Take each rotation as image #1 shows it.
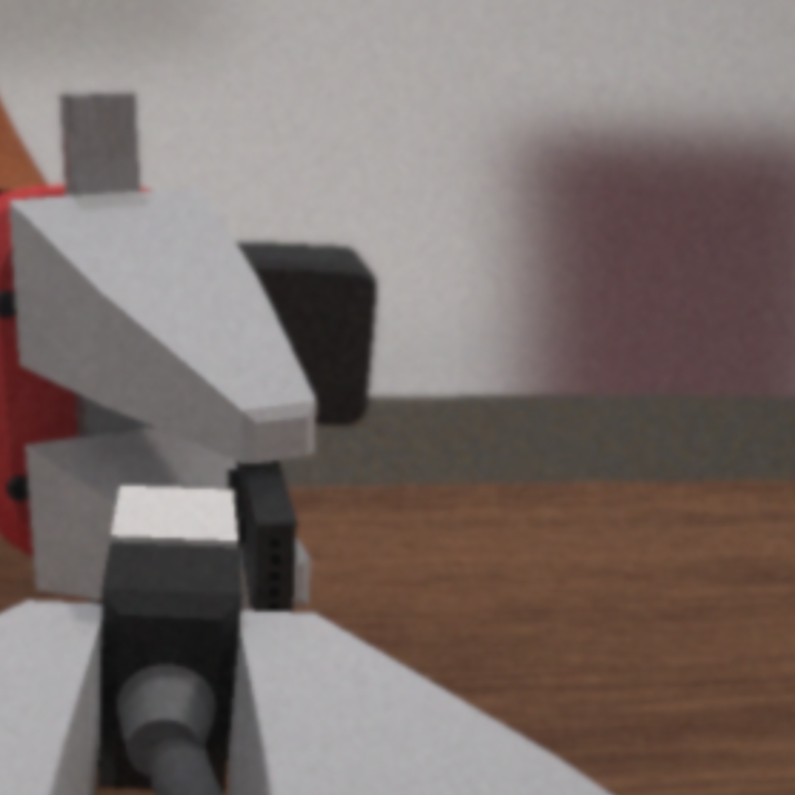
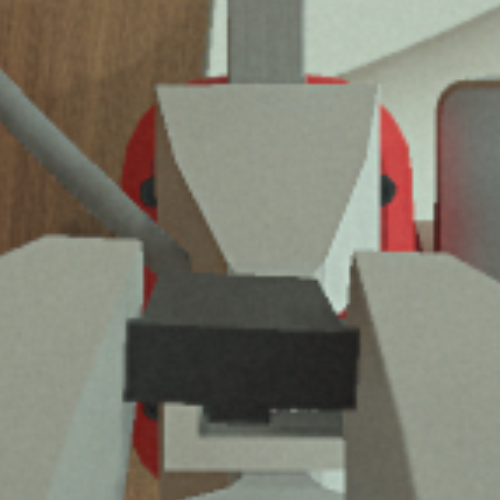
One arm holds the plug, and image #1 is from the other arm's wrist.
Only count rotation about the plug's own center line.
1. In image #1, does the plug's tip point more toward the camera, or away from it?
toward
